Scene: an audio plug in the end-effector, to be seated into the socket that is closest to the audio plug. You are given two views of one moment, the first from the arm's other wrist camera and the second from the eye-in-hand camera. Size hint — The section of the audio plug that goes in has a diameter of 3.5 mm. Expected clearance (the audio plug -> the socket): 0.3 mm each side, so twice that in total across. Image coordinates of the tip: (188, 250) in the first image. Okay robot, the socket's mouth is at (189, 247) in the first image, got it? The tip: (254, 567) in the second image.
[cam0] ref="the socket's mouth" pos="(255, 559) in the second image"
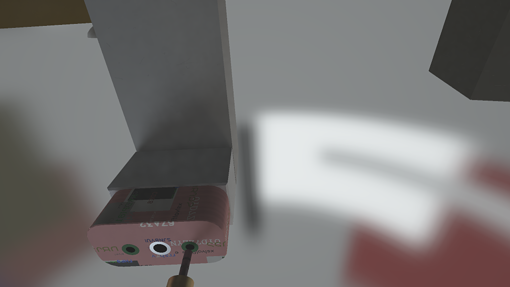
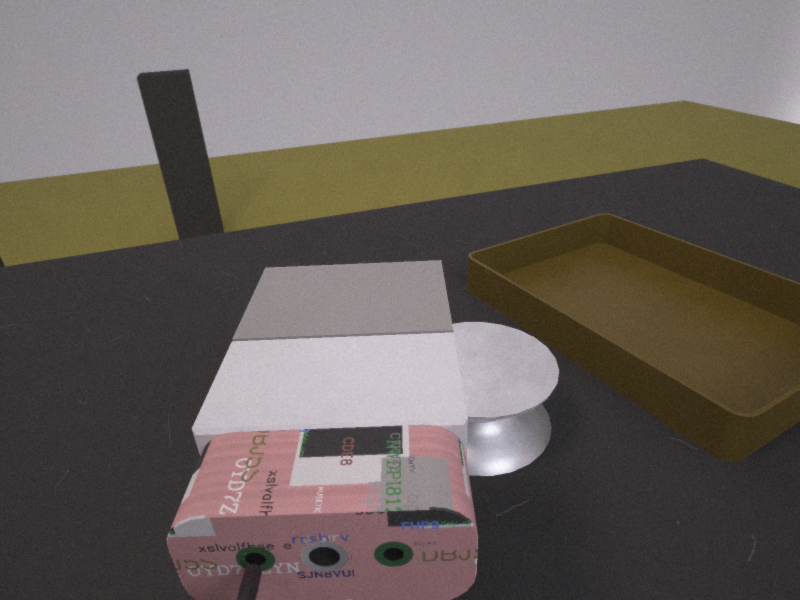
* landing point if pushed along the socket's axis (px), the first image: (189, 247)
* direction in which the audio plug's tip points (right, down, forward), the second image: [0.00, -0.50, 0.87]
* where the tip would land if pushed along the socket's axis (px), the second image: (256, 558)
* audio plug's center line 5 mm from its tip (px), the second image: (248, 592)
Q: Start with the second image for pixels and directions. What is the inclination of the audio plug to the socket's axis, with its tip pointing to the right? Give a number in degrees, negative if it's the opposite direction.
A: 0
